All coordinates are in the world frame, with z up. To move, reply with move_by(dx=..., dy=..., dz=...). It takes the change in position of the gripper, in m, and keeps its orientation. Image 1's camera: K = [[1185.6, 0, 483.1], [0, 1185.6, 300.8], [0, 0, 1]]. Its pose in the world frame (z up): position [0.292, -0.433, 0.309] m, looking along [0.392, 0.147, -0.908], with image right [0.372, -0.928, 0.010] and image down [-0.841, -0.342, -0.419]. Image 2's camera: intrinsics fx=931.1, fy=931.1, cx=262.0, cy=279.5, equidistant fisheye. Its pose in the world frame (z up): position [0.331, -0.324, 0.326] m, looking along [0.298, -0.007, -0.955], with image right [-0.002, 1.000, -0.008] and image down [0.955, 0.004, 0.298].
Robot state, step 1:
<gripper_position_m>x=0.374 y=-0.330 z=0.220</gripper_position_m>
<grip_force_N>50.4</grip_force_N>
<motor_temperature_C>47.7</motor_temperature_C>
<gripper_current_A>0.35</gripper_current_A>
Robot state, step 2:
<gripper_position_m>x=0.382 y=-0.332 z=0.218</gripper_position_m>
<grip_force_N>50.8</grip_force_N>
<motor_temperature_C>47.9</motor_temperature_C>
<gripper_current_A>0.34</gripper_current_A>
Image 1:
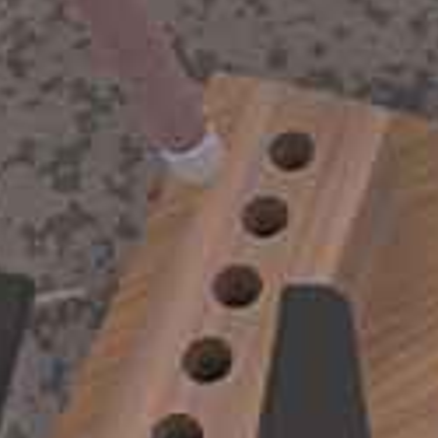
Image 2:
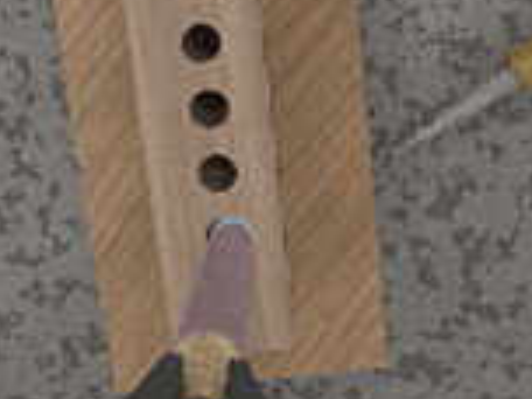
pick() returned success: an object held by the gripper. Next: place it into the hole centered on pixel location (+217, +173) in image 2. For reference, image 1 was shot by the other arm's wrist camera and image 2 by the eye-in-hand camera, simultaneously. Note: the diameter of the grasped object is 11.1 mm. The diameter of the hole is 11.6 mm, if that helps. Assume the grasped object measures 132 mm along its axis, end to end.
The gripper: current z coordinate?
0.218 m
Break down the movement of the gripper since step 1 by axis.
x=0.008 y=-0.002 z=-0.002
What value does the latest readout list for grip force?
50.8 N
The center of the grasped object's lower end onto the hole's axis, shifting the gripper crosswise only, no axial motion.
move_by(dx=-0.009, dy=-0.006, dz=0.000)
